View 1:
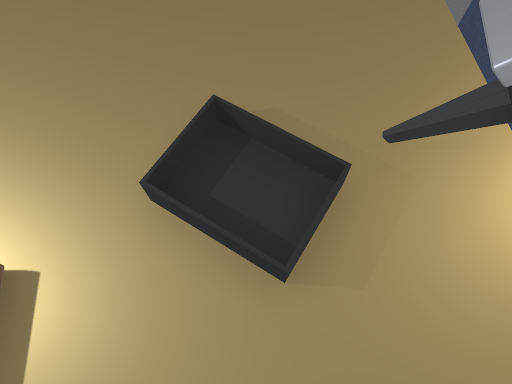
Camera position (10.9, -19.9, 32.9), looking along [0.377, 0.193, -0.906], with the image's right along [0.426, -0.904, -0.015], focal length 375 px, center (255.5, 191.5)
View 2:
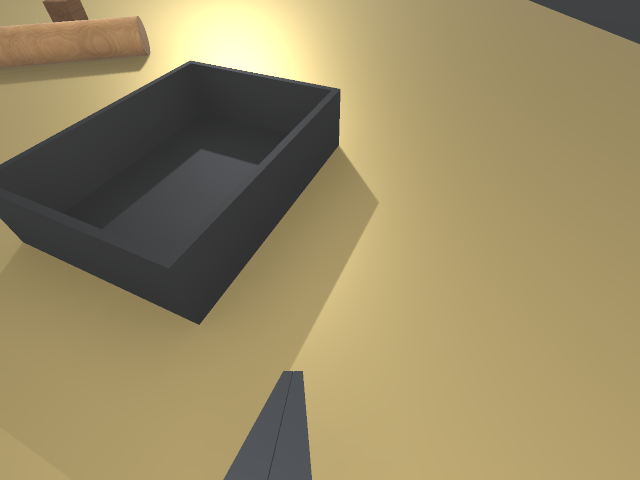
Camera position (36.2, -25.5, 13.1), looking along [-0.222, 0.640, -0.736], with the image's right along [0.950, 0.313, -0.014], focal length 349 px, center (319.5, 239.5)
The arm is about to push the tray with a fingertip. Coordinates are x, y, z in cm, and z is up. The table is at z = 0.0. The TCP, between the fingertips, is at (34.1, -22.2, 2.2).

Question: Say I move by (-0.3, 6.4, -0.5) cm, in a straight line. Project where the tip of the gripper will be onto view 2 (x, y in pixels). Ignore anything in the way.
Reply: (342, 249)

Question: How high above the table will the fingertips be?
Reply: 1.6 cm

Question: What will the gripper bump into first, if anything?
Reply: Nothing

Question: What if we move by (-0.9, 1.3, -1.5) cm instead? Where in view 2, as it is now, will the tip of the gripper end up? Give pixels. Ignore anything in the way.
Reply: (285, 363)

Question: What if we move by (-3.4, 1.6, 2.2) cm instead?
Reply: (204, 281)

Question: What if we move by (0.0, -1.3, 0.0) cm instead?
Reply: (276, 437)

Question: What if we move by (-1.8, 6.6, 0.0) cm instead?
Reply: (310, 230)
